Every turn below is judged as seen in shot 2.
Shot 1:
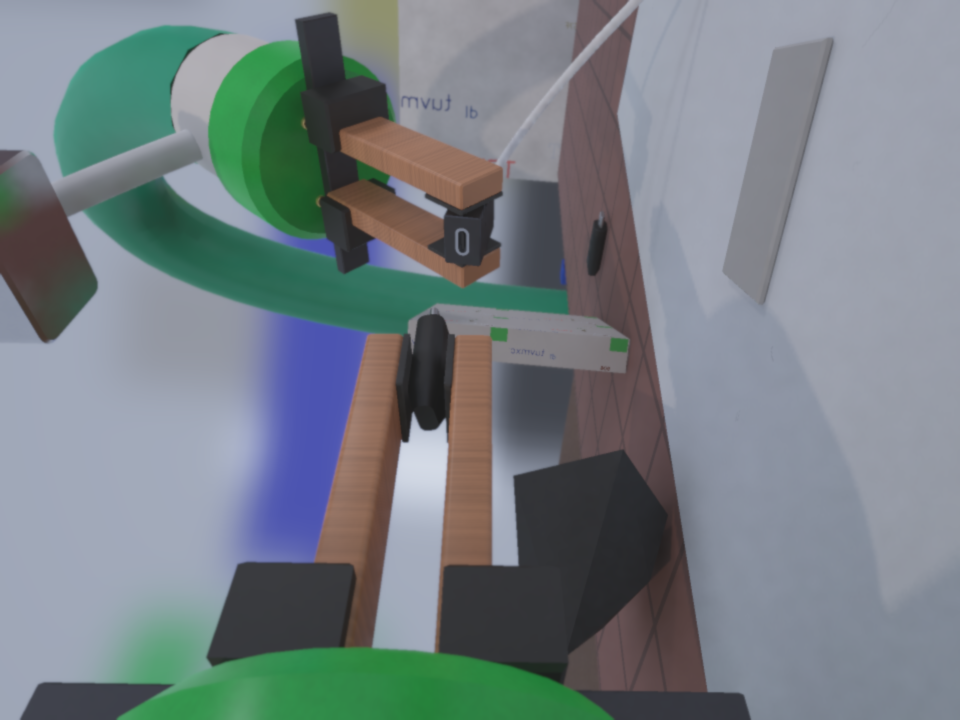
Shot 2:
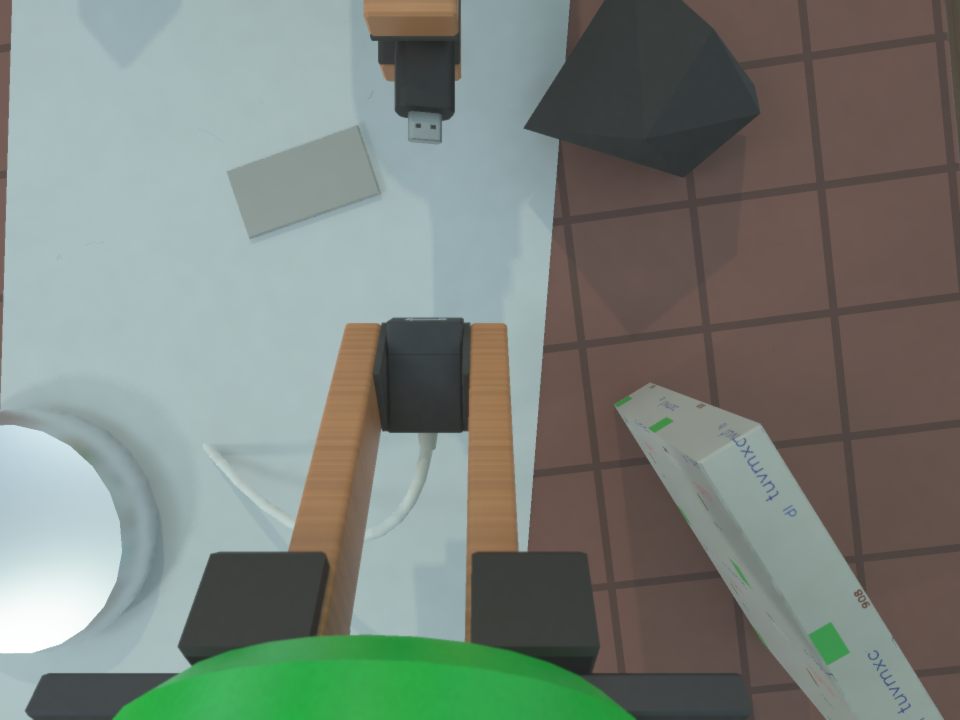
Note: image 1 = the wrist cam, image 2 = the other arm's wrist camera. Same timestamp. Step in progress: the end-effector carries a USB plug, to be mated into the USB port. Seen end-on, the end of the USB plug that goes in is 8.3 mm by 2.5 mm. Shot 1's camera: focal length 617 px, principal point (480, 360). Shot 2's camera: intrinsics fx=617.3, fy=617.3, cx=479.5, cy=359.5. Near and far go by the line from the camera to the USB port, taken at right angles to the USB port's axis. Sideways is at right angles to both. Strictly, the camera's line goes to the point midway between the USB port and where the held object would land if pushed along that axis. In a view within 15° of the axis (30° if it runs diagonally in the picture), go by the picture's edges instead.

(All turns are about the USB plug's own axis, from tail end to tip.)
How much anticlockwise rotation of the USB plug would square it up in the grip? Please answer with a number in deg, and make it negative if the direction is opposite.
+13
